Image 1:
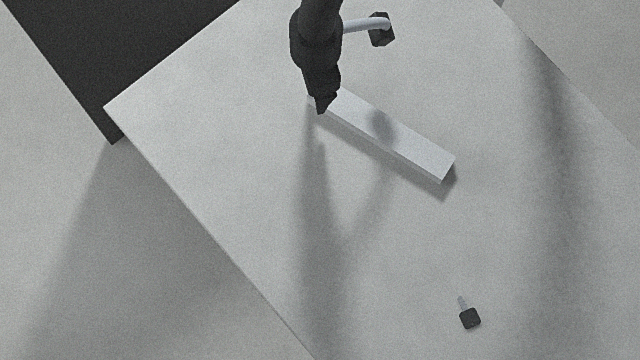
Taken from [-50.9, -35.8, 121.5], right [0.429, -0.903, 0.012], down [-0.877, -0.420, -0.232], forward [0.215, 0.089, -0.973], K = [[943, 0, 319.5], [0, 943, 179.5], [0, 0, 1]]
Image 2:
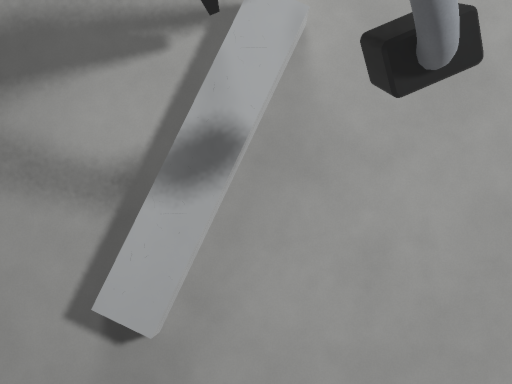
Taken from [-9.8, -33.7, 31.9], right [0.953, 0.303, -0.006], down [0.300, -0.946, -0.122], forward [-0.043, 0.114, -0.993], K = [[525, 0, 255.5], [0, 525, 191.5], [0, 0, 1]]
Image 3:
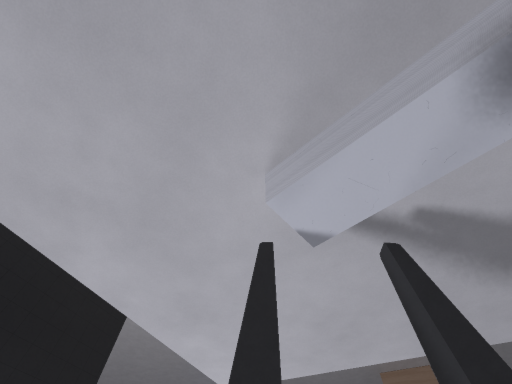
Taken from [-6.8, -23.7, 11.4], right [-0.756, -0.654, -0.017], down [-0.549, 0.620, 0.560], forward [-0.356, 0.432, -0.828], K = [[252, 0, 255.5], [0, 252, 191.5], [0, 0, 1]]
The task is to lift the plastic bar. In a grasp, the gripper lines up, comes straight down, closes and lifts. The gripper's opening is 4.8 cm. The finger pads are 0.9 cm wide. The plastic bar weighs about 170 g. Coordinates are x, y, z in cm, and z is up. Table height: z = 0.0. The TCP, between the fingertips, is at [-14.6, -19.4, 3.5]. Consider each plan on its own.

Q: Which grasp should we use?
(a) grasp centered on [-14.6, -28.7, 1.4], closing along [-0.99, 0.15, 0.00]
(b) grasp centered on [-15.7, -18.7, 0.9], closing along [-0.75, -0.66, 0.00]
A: (a)

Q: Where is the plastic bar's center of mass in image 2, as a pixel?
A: [206, 157]
